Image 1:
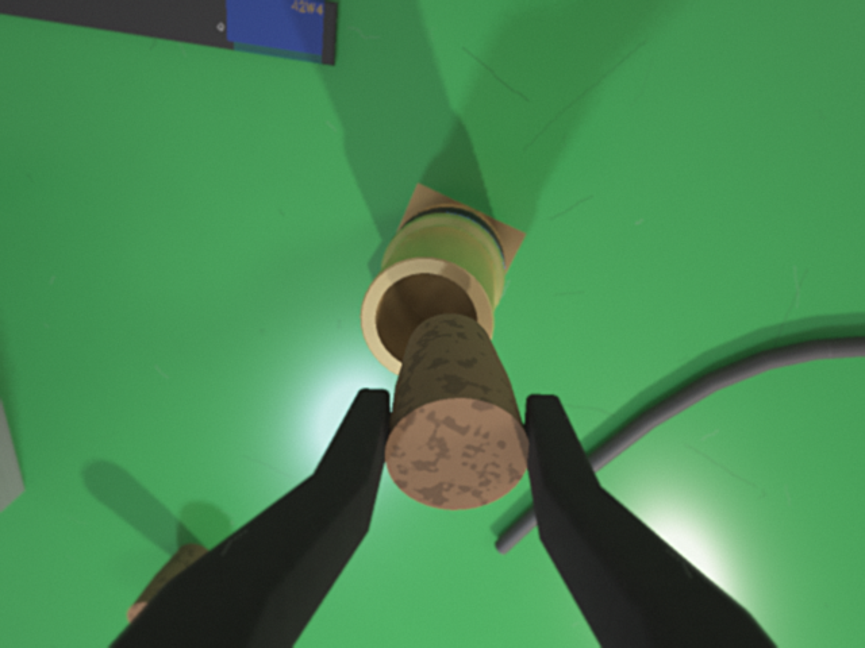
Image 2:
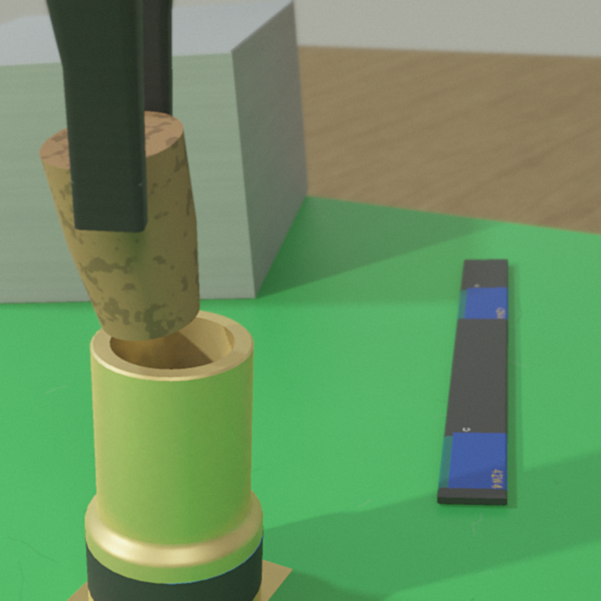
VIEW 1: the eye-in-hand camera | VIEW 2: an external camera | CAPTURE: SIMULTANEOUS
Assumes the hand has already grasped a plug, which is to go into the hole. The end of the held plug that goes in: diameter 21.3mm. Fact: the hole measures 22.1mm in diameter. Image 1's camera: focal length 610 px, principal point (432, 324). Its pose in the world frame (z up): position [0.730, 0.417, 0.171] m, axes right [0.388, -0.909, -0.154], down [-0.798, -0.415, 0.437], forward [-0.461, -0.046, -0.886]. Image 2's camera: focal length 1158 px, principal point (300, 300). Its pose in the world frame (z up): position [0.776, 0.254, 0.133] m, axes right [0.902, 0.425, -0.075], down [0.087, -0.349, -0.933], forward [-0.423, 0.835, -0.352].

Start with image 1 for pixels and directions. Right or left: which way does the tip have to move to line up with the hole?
Left
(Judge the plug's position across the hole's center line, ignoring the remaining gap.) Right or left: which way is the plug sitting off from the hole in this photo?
right
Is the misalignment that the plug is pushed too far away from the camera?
Yes
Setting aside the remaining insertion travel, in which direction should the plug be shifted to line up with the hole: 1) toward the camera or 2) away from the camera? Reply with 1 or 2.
1
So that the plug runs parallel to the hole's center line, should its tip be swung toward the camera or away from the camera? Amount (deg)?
Away, 7 deg
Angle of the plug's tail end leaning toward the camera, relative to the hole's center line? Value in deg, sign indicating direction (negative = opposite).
-7
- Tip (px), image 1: (449, 350)
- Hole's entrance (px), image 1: (426, 323)
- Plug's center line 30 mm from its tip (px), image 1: (456, 449)
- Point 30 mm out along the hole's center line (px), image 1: (405, 383)
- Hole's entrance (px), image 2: (172, 341)
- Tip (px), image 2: (150, 313)
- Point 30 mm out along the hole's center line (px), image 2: (170, 178)
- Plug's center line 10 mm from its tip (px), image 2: (139, 262)
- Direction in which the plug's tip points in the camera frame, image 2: [0.12, 0.86, 0.50]
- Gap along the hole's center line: 8 mm
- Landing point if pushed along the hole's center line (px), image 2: (151, 354)
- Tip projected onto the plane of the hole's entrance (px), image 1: (452, 337)
